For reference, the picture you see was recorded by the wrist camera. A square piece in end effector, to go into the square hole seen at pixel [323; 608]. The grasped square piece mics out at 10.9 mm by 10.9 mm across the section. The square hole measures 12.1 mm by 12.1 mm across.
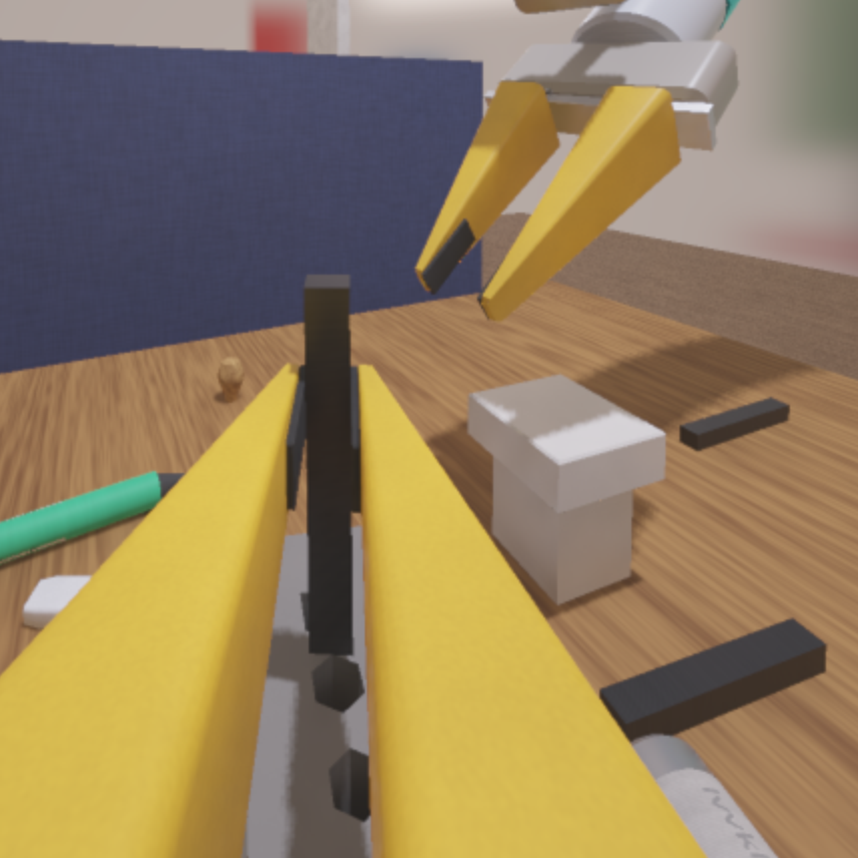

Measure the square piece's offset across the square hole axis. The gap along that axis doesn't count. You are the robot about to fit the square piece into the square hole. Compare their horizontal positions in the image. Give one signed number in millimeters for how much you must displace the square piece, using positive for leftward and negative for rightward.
+2.2 mm
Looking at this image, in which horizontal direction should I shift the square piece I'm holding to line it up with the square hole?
To the left.
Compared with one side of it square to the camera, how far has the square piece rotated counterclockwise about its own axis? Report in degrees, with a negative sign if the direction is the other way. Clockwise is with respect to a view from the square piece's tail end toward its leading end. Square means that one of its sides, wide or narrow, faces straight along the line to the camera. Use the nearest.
-2.4
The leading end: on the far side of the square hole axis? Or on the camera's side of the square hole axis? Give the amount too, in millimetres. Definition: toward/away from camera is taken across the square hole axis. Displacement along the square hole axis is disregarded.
Camera's side, 15.5 mm
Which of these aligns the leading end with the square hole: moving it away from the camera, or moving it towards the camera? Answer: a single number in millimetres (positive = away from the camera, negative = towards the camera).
+15.5
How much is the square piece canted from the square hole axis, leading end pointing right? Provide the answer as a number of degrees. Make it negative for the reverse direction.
0.0
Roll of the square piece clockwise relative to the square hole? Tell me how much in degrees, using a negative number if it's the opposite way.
+12.6
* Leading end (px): (331, 633)
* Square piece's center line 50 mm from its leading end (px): (329, 444)
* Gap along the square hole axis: 8.1 mm
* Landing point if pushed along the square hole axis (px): (332, 663)
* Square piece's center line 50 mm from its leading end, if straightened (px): (329, 444)
